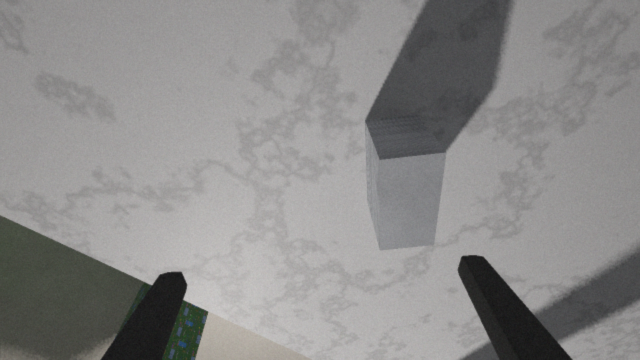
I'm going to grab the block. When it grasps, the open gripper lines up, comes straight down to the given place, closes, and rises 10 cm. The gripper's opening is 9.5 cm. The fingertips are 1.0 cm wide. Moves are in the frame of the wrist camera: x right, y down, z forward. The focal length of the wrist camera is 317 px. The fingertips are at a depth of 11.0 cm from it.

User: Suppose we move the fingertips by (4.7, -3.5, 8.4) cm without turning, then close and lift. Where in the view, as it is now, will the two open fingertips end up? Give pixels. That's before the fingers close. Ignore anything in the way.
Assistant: (321, 177) and (476, 169)

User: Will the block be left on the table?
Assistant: No
